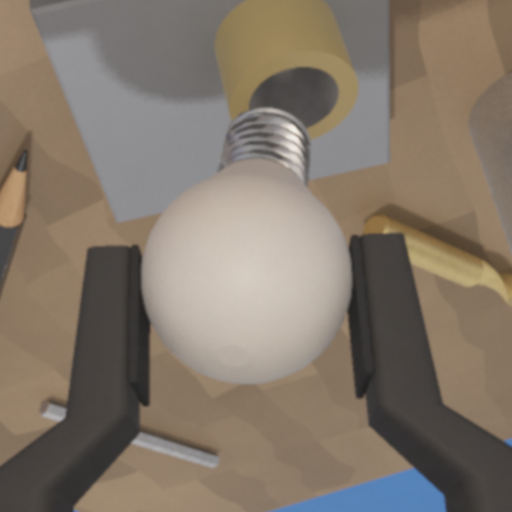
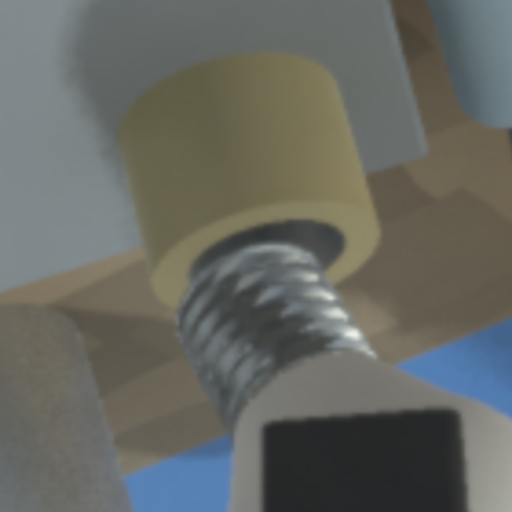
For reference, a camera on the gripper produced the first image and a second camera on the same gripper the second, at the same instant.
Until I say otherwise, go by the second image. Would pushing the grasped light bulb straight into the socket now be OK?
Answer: Not yet. Swing the grasped light bulb's tail end 12.2° left and 16.7° away from the camera, pivoting on its leading end. Shift the grasped light bulb 2.6 mm right and 5.2 mm away from the camera. Then push it straight in.
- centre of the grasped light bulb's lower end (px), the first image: (268, 141)
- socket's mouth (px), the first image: (293, 100)
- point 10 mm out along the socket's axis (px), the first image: (307, 146)
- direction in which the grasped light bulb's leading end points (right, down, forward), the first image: [0.16, -0.62, 0.77]
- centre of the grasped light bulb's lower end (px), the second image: (246, 299)
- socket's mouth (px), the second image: (266, 260)
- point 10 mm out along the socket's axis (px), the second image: (293, 360)
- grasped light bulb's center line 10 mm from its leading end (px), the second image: (293, 380)
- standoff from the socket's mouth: 5.5 mm
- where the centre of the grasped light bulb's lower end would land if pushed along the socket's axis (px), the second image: (232, 243)
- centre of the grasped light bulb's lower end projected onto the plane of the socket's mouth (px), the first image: (261, 116)
